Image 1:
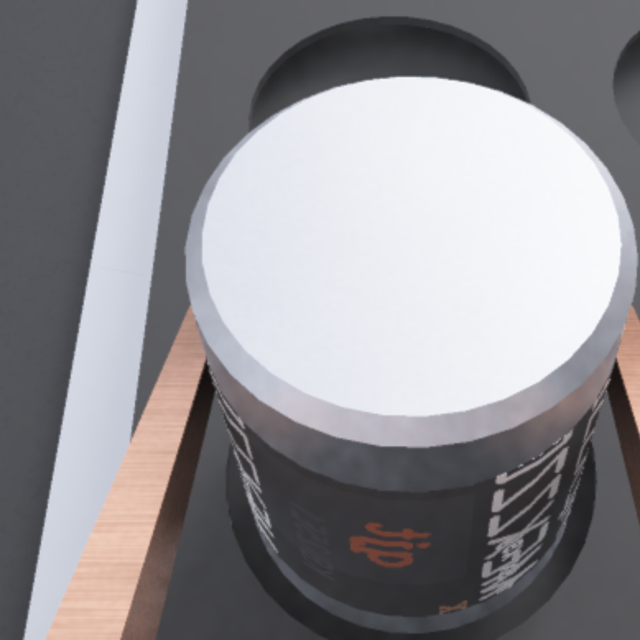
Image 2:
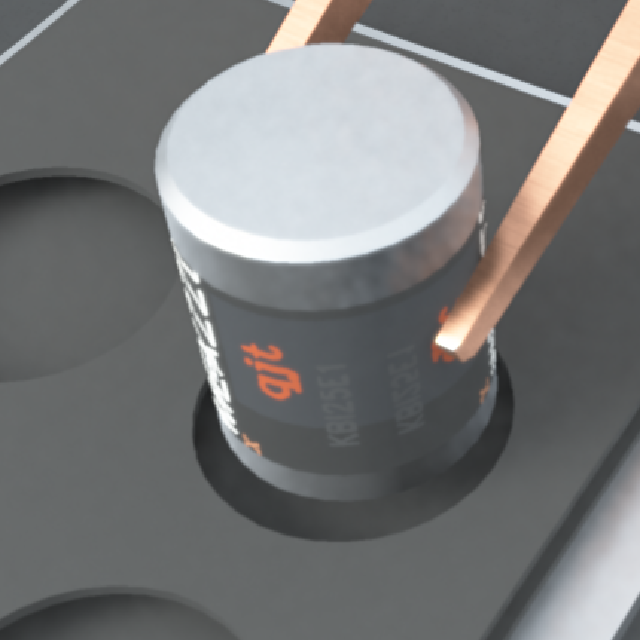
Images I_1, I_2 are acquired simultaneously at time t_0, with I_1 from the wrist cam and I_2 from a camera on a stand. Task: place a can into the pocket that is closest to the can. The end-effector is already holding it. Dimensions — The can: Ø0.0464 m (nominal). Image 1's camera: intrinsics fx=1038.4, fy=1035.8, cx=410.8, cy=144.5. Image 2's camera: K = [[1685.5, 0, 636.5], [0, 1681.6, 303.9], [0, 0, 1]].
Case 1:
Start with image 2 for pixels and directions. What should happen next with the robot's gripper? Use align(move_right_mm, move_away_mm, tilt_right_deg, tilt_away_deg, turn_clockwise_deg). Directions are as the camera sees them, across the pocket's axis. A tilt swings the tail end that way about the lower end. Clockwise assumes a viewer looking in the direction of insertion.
align(-1.2, -1.3, 0, 0, 0)
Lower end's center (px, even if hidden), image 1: [411, 467]
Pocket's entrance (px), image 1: [411, 460]
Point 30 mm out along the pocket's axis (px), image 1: [411, 358]
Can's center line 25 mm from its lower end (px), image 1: [411, 384]
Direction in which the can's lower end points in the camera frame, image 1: [0.00, 0.66, 0.75]
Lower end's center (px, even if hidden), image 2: [360, 396]
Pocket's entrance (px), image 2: [354, 409]
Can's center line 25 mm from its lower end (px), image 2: [343, 296]
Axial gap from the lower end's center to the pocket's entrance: 1.5 mm
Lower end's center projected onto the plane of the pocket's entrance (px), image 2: [361, 402]
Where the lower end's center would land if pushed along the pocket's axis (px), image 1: [411, 472]
